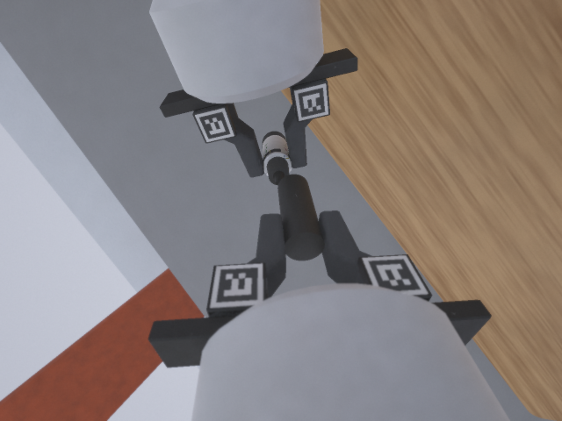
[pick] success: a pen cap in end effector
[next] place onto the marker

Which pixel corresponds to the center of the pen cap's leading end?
(293, 187)
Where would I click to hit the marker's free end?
(279, 182)
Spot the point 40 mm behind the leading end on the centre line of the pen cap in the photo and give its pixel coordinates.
(302, 239)
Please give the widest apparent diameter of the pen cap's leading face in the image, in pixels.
31 px
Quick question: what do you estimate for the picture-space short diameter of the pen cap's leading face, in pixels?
26 px
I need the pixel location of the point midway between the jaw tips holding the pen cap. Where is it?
(300, 226)
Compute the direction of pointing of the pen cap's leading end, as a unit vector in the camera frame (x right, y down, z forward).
[-0.06, -0.62, 0.78]
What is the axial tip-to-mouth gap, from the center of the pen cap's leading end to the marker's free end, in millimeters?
2 mm
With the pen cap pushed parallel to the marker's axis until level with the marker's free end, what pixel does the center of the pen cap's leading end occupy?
(292, 185)
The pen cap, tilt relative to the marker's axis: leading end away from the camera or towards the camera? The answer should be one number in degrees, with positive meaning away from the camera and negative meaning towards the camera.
-3
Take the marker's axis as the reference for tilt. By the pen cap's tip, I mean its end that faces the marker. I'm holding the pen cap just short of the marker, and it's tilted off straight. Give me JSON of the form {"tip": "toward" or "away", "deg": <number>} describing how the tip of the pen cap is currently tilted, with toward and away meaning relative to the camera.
{"tip": "toward", "deg": 3}
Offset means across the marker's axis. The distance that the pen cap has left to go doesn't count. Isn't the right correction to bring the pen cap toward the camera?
Yes
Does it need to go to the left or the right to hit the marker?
left
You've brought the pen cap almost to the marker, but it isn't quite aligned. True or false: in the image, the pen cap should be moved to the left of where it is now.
True
